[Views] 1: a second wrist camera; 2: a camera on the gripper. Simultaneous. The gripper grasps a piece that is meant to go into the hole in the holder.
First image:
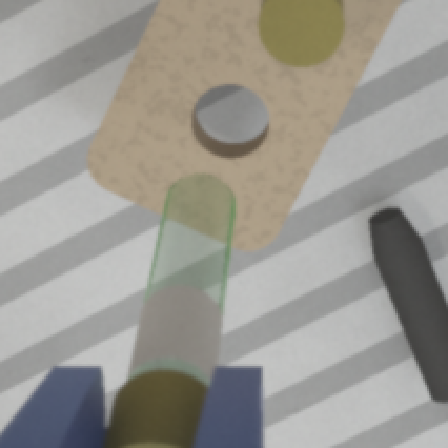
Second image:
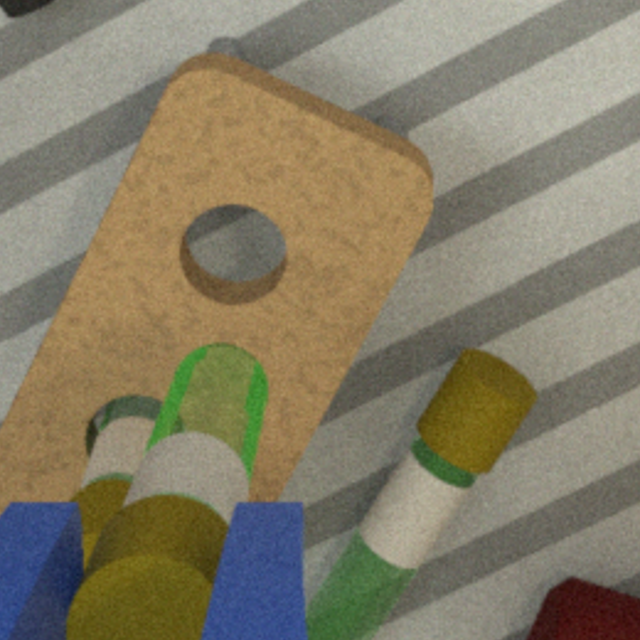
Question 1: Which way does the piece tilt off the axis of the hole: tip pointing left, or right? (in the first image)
Left
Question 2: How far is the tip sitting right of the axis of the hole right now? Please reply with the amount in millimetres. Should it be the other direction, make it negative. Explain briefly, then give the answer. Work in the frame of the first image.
Tip at (201, 201), hole at (230, 121)
Gap along the axis ≈ 35.2 mm
Pushed straight in, it lands at (220, 119)
Its miss has a component of 10.0 px left
Scale that way ≈ 6.08 px/mm
Offset = 10.0 / 6.08 = 1.6 mm
Answer: -1.6
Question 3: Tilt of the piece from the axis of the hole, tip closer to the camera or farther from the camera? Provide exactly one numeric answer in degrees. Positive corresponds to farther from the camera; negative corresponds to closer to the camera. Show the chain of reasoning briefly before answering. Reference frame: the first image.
Tip at (201, 201)
50 mm back along its center line: (161, 441)
If it were straight, that would be at (158, 385)
The difference has a component of 57.3 px farther from the camera
At about 8.4 px/mm, that's 57.3 / 8.4 = 6.8 mm
Its tail end leans asin(6.8 / 50) = 8° that way, so its tip points closer to the camera
Answer: -8
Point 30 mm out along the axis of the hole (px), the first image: (215, 189)
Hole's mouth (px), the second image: (233, 255)
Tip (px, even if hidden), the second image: (220, 387)
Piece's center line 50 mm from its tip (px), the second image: (160, 591)
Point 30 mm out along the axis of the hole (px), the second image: (209, 362)
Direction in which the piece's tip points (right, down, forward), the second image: [0.00, -0.14, 0.99]
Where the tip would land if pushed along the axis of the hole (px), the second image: (246, 258)
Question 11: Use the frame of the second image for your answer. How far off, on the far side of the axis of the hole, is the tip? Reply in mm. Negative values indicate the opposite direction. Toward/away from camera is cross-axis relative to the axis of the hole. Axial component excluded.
0.0
